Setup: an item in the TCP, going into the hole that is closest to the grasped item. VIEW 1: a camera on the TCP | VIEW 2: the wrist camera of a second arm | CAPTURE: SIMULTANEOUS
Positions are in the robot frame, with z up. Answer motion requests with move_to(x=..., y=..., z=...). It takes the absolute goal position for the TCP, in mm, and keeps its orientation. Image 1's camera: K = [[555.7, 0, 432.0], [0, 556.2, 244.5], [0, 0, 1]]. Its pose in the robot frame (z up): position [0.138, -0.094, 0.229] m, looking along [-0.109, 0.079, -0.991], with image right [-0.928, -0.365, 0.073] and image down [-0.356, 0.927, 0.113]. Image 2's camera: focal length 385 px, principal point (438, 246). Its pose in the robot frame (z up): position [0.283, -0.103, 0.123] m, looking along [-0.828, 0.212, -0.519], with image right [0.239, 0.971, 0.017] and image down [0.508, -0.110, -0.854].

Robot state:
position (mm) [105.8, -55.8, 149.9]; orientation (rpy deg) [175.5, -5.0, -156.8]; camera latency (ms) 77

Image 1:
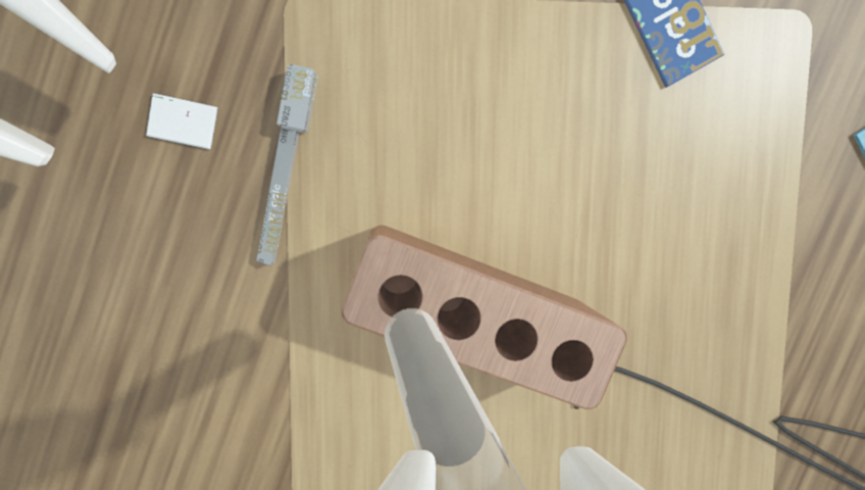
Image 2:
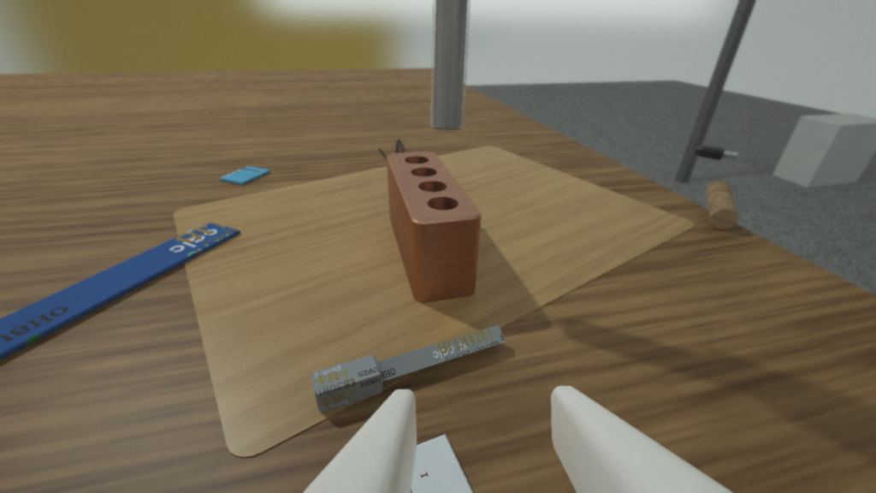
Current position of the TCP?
[105.8, -55.8, 149.9]
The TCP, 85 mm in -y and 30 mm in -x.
move_to(x=75.8, y=-140.8, z=149.9)
